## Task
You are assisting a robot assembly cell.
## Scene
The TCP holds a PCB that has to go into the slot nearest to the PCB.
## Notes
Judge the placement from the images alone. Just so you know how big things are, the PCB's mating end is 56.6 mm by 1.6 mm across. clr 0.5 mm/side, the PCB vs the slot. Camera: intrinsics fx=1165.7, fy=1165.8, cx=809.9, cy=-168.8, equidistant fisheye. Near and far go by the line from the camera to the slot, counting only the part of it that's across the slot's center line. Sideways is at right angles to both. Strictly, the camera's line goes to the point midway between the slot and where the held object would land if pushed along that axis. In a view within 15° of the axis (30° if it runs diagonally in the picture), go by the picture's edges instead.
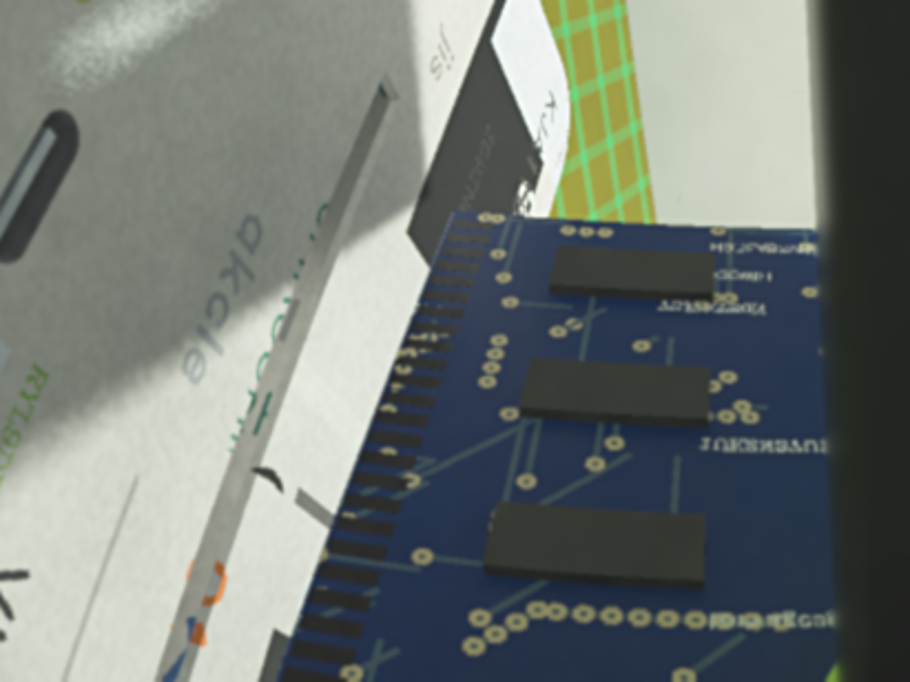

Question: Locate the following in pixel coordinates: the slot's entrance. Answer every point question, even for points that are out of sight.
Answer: (261, 419)
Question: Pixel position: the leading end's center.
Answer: (363, 446)
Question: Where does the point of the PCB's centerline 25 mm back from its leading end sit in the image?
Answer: (746, 476)
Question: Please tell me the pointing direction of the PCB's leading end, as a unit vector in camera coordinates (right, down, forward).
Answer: [-1.00, -0.04, -0.06]
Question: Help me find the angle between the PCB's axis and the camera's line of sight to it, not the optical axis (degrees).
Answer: 73 degrees
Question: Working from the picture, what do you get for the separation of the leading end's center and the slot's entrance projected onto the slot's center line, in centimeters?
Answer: 0.70 cm
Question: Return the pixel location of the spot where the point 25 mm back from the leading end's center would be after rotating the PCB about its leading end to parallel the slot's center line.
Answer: (739, 505)
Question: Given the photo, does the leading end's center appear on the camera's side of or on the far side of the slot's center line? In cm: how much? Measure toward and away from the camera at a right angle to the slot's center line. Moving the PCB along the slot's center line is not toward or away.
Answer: far side, 0.20 cm
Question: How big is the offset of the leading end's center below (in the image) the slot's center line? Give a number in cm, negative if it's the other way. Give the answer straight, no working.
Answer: 0.02
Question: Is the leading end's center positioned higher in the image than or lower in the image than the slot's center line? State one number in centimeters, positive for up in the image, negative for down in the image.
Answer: -0.02
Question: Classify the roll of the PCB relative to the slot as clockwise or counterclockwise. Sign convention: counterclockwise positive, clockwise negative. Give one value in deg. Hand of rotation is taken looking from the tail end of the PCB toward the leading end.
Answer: -25
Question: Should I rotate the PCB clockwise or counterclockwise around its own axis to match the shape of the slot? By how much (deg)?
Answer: counterclockwise, 25 degrees
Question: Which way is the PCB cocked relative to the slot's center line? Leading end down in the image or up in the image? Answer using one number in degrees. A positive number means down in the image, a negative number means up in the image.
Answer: 4
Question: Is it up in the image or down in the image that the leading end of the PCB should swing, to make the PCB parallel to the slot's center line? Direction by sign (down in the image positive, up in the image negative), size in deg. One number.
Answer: -4
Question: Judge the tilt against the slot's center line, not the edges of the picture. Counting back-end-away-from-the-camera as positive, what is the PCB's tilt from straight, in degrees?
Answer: 11 degrees
